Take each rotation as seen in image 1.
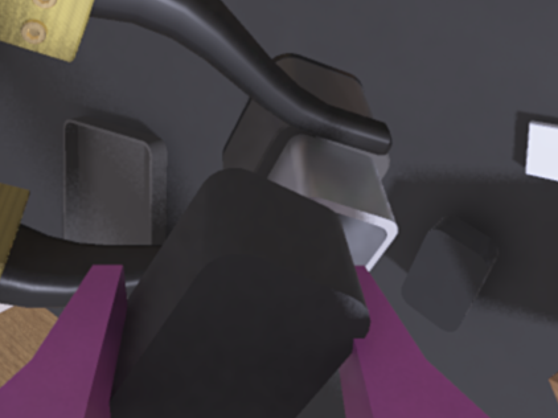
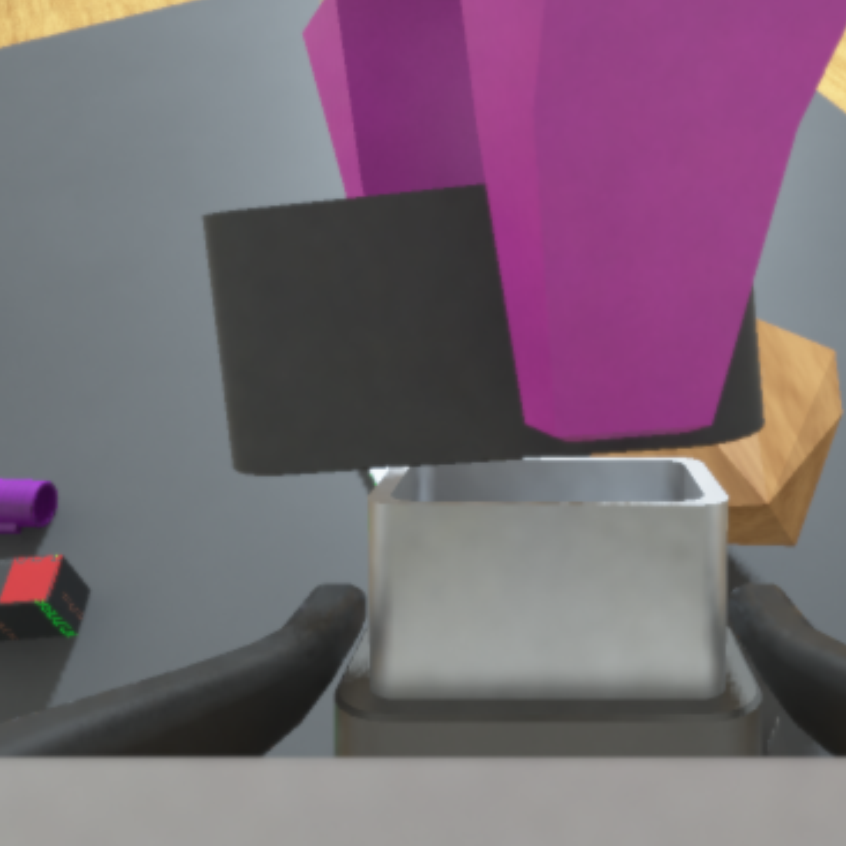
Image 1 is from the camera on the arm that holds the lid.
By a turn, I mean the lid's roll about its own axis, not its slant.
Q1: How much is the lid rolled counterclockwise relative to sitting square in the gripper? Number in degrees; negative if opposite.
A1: -29

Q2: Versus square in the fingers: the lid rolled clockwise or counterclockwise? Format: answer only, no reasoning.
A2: Clockwise
